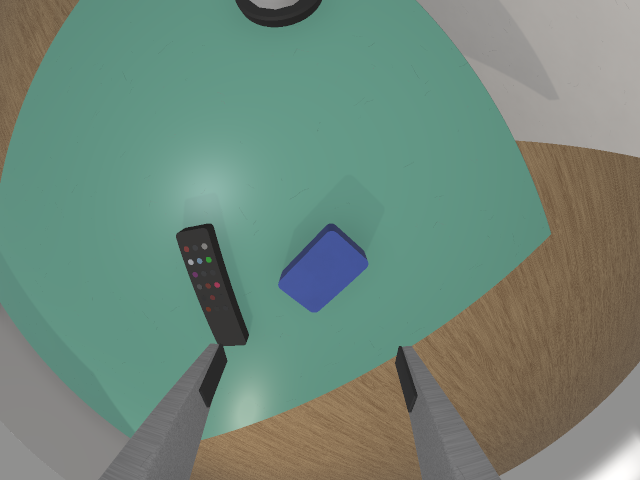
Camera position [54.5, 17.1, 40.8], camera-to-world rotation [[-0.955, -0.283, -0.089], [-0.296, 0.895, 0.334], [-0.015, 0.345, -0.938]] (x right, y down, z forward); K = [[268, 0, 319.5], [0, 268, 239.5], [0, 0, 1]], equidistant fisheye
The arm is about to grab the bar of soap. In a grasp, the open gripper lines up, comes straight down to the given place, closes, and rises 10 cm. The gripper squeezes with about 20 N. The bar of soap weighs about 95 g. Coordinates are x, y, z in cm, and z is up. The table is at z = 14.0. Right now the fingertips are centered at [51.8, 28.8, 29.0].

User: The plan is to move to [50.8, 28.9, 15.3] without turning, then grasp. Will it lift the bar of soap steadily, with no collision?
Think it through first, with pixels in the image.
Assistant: Open fingertips: [273, 267] and [374, 266]
Their height above the table: 1.3 cm
Way in: clear.
The fingers overlap it by 1.2 cm from their tips.
Width at the pads: 8.3 cm
Once gripped, the pads press on it about 15° from head-on.
Weight: about 95 g
Center of mass: [322, 269], 0.3 cm horizontally from the middle of where it's gripped
The pads can hold that.
Answer: Yes

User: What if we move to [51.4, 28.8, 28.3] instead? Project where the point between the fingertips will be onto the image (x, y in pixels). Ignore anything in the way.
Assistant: [316, 352]

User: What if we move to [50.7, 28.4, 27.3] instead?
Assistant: [327, 339]

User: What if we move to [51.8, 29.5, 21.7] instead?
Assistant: [311, 301]

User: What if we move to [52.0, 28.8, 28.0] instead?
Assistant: [306, 346]
